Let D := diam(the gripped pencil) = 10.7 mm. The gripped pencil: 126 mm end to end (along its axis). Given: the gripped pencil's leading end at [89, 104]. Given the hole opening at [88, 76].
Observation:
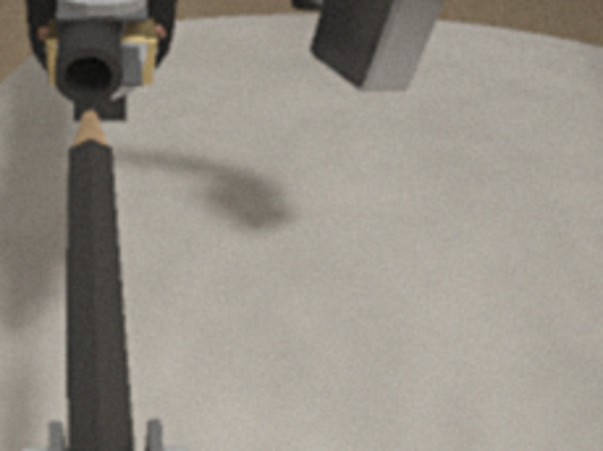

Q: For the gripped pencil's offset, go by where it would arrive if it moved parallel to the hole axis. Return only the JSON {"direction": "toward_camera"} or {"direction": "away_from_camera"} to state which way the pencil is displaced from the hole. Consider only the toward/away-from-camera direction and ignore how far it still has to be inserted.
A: {"direction": "away_from_camera"}
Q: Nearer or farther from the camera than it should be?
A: farther
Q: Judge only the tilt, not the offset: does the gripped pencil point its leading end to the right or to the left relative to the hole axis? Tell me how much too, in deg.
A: 1 deg left
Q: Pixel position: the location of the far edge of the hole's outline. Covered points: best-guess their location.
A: [87, 96]
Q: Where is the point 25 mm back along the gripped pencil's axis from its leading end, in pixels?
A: [90, 160]
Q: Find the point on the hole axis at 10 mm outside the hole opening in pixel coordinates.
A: [87, 95]
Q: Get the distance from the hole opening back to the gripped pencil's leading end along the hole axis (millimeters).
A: 0.3
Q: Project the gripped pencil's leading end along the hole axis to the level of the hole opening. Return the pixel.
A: [89, 104]
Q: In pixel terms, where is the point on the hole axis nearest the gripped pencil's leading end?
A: [88, 77]
